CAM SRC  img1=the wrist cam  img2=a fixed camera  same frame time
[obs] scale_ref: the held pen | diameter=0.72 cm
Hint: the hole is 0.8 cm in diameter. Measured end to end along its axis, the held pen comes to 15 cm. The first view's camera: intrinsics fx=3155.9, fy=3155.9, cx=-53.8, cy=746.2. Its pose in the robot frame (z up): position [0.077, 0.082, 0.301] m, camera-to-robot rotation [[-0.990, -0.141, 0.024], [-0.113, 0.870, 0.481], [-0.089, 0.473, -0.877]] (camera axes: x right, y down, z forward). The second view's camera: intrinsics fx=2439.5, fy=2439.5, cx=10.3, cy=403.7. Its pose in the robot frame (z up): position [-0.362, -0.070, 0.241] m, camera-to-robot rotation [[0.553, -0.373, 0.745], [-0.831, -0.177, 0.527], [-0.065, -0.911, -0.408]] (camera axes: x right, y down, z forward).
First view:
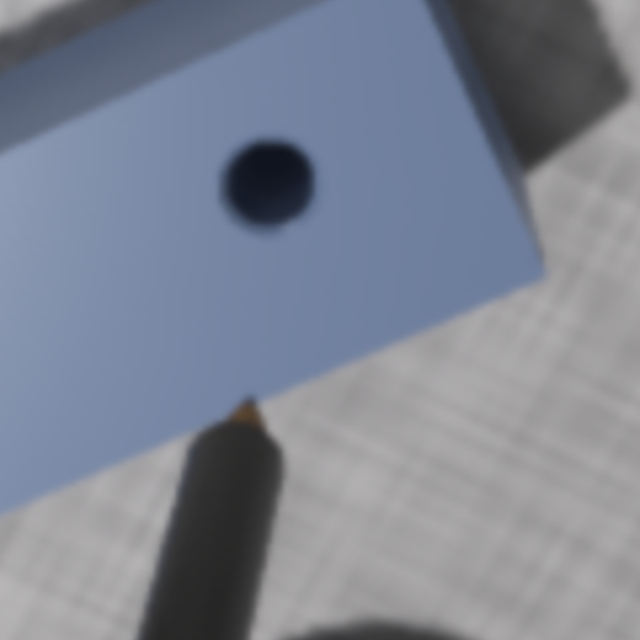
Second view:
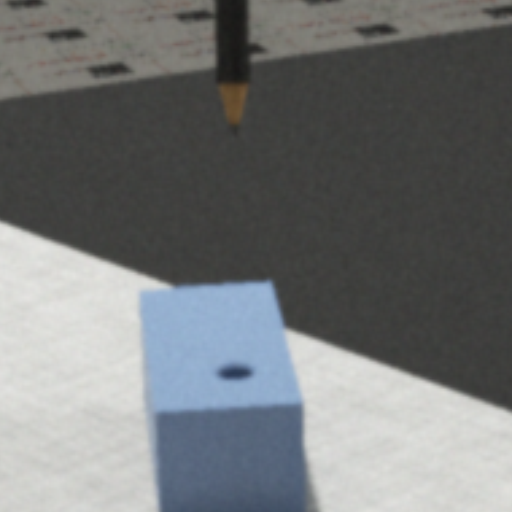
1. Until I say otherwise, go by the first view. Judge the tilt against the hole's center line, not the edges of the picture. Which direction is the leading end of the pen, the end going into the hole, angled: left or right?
right

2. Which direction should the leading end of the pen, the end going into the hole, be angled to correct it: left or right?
left

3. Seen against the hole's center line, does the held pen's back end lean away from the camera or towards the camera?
Away

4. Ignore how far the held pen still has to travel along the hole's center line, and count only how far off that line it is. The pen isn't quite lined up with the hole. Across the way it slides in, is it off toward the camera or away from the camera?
toward

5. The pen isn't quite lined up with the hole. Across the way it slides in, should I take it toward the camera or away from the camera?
away
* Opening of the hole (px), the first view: (270, 186)
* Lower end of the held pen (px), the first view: (251, 400)
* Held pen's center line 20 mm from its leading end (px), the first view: (222, 518)
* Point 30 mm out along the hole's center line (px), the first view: (271, 304)
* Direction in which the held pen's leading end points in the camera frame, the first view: [0.18, -0.50, 0.85]
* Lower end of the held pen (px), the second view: (234, 136)
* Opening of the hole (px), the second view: (234, 371)
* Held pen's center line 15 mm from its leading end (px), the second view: (232, 65)
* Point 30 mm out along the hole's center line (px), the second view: (230, 241)
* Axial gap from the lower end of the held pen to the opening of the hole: 53.0 mm
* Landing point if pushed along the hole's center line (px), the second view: (241, 369)
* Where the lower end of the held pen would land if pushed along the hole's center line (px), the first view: (253, 176)
